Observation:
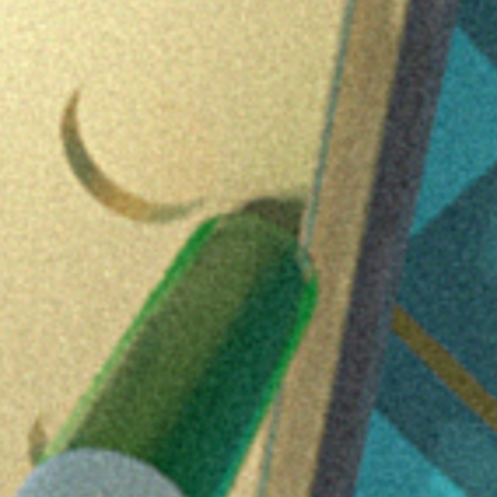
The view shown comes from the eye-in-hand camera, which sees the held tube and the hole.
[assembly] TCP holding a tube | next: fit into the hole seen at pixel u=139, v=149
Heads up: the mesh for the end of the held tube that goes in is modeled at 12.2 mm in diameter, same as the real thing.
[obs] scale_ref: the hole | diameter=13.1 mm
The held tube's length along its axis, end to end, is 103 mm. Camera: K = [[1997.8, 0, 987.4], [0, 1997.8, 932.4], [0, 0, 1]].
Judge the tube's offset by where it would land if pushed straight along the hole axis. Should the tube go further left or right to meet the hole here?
left
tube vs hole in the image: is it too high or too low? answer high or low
low
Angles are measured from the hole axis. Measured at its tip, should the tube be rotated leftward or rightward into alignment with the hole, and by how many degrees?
Rightward, 2°
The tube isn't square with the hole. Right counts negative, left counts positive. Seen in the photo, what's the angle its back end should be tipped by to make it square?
2°
